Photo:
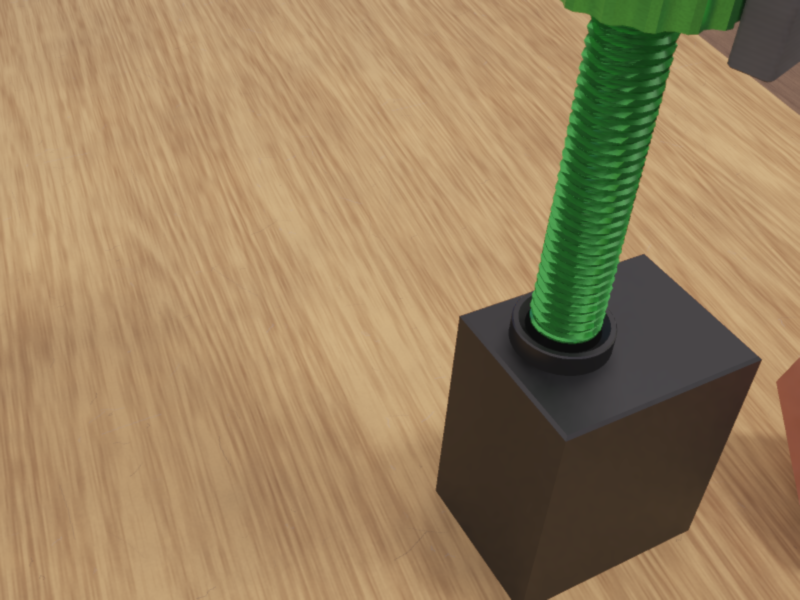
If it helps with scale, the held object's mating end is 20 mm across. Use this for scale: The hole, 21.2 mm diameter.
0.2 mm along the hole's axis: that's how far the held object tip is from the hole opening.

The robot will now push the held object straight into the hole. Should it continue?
Yes. It's lined up and straight, so guide it straight in.
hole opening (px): (564, 320)
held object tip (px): (564, 320)
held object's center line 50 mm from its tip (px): (601, 165)
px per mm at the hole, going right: 3.8
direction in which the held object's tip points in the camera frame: [-0.06, 0.75, 0.66]
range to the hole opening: 26.9 cm
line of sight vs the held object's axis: 49°
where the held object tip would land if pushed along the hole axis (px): (564, 320)
